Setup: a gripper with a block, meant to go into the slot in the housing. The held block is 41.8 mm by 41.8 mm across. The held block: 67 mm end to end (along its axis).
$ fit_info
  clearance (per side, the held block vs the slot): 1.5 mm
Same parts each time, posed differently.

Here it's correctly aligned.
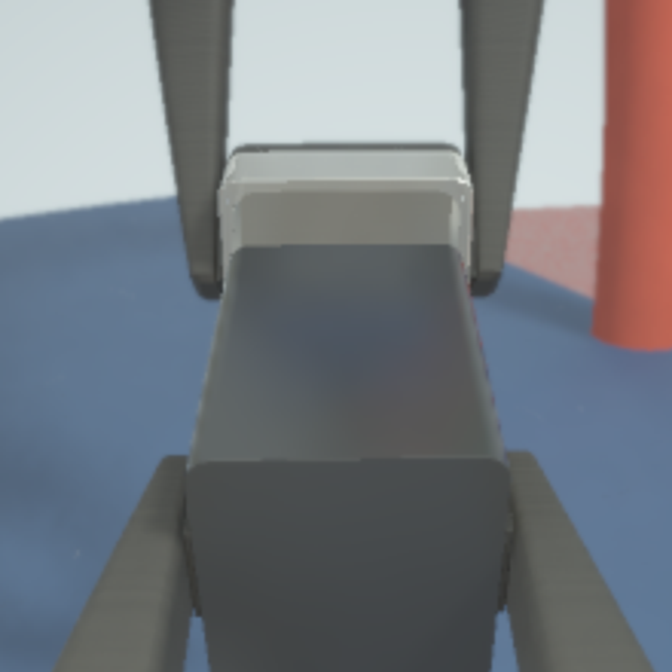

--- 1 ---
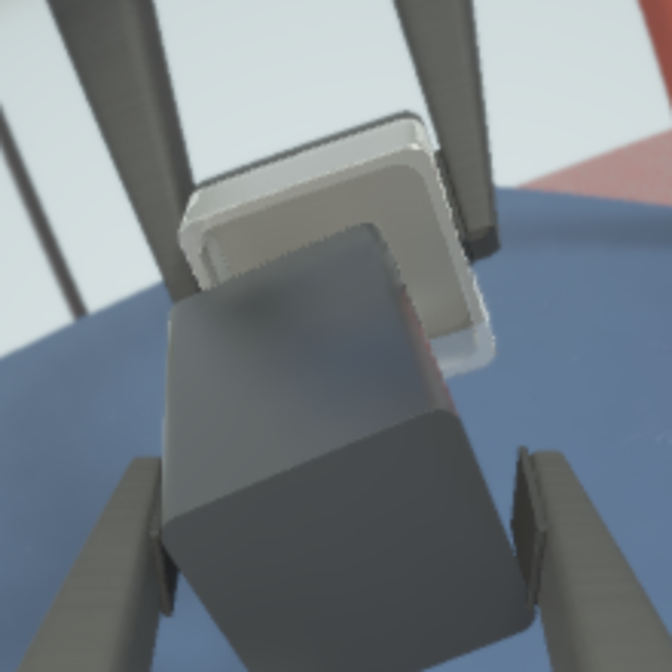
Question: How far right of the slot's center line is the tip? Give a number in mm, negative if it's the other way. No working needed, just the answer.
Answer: -5.2
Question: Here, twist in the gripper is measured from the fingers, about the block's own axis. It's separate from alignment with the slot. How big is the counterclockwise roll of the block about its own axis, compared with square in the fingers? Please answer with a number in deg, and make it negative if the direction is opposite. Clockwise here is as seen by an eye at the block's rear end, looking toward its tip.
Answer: +22
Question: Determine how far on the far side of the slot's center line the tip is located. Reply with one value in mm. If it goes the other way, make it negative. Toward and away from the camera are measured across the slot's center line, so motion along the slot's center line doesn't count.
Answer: +6.4
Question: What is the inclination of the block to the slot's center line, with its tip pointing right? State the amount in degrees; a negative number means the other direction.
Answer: -7
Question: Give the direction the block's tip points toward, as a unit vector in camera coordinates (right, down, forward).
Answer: [-0.18, -0.61, 0.77]

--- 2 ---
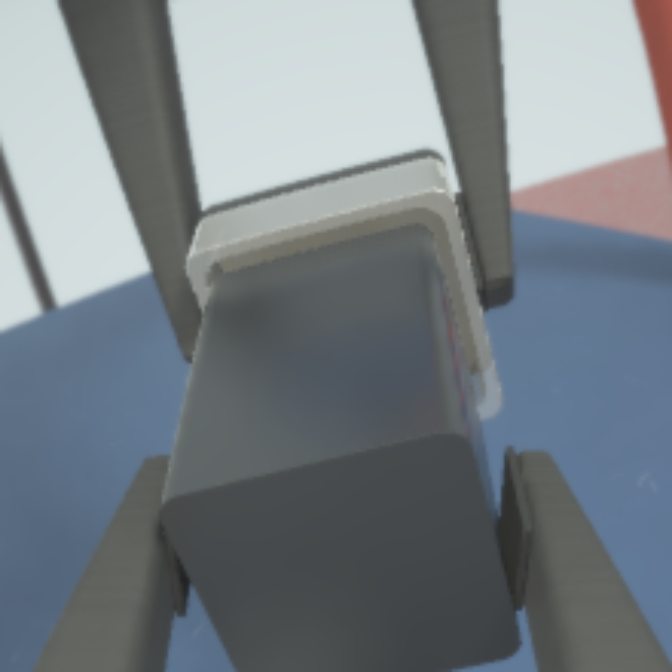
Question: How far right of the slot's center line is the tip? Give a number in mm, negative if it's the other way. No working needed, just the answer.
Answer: -0.7
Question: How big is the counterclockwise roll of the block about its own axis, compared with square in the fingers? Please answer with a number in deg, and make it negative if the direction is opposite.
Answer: +15
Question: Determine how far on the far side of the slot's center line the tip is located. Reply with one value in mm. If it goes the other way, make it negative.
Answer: +0.9
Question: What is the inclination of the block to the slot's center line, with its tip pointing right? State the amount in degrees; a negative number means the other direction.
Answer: 0
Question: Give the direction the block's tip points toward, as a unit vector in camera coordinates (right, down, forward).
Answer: [-0.06, -0.64, 0.76]

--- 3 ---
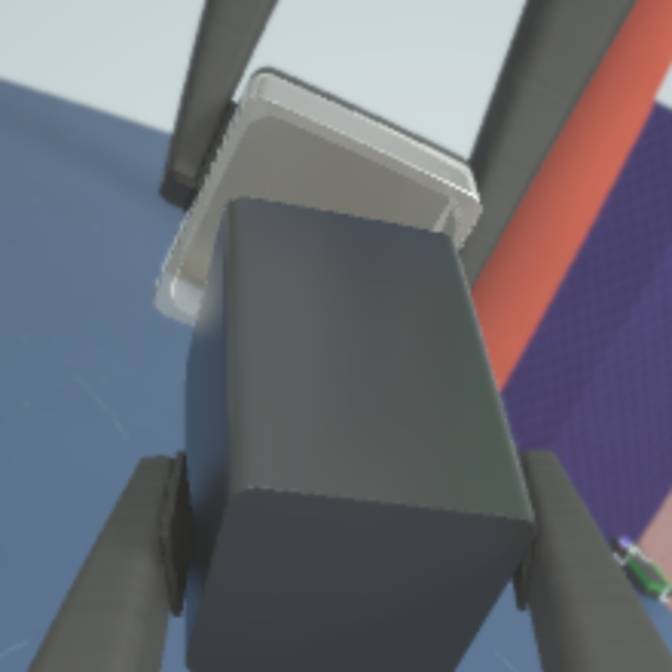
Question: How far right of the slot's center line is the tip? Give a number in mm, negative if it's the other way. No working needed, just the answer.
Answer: +1.2
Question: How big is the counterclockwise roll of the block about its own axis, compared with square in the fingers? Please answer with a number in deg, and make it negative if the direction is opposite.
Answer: -16
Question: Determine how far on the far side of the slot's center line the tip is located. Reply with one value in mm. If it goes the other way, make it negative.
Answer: +3.1
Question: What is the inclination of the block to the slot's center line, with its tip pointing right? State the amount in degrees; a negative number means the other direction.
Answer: -6
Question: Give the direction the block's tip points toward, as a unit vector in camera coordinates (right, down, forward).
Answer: [-0.14, -0.77, 0.62]

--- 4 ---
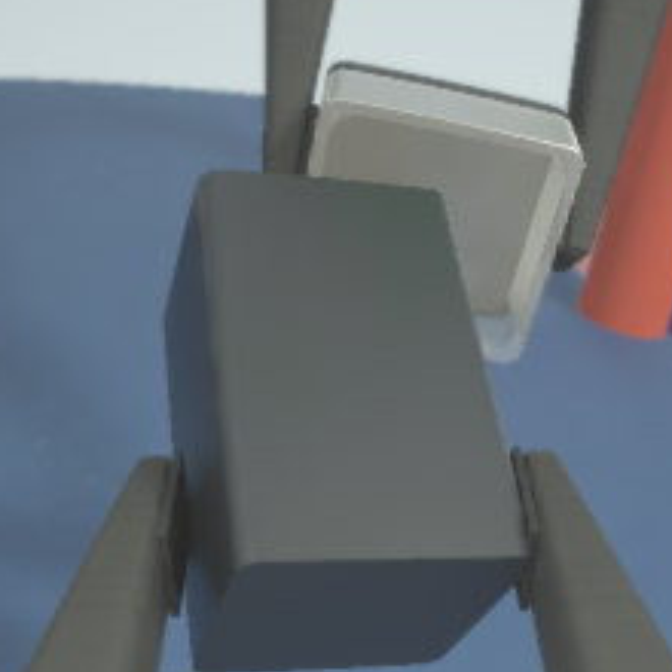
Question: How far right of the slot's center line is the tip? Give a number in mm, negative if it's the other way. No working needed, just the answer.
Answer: -23.3
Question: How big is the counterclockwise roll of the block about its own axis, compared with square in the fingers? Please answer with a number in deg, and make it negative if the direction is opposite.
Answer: -17
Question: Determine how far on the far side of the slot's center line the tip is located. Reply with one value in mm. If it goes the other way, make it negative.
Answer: -4.7
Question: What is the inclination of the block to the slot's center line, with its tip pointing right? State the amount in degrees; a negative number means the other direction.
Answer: -11
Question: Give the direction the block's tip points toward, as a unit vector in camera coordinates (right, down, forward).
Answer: [-0.17, -0.90, 0.39]

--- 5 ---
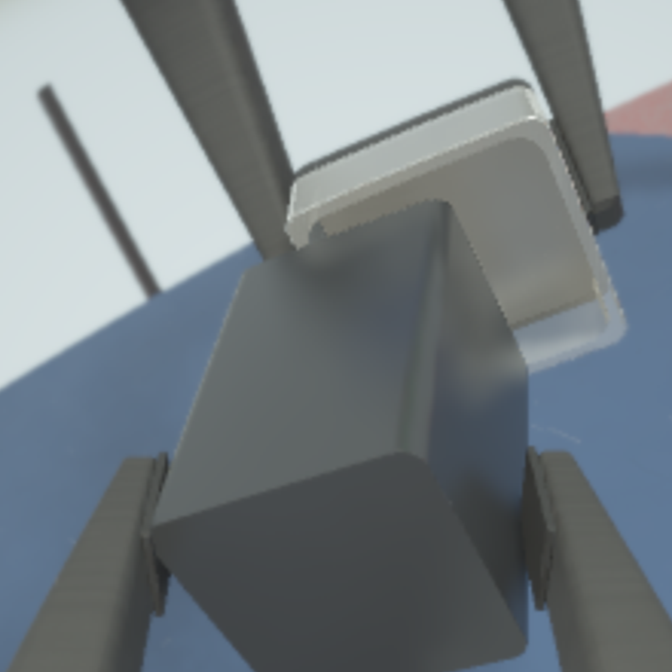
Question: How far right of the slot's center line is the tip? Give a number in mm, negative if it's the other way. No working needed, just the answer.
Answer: -14.9
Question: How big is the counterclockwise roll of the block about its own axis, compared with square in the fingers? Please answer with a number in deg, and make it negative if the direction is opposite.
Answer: +26
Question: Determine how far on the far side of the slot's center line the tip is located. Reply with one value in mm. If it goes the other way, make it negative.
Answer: +6.2
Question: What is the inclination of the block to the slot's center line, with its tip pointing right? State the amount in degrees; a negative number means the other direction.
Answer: +7
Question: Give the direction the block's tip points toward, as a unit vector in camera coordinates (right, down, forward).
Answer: [0.07, -0.72, 0.69]

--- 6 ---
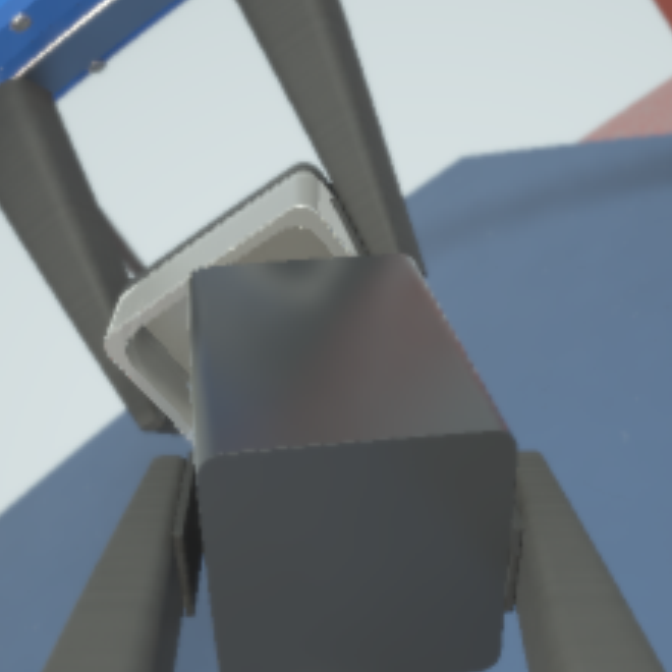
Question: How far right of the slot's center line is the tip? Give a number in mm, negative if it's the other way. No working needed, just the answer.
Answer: +5.4
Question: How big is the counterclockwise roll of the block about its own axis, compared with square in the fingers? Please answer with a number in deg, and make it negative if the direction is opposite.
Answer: 0
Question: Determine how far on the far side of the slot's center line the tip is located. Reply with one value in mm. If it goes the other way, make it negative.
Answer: -3.6
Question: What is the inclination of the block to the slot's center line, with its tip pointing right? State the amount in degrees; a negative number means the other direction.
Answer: -7
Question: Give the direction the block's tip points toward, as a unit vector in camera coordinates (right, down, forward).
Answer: [-0.20, -0.58, 0.79]

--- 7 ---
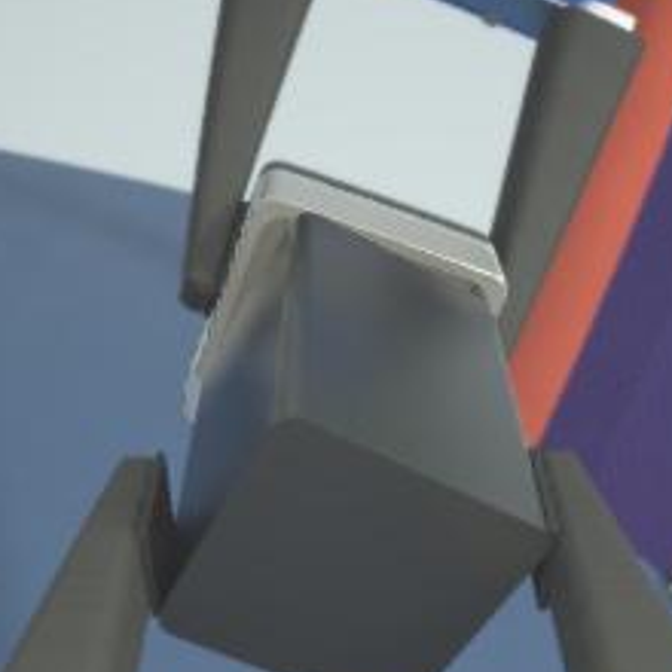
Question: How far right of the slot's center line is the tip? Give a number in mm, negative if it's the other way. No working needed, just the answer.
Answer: +1.1
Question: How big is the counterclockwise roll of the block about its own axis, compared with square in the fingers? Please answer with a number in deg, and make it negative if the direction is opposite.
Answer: -30
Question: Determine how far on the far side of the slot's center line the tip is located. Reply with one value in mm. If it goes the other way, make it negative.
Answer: -2.8
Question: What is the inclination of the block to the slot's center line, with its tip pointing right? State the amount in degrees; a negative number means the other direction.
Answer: +1
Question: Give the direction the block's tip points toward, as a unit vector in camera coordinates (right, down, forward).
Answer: [-0.06, -0.64, 0.76]
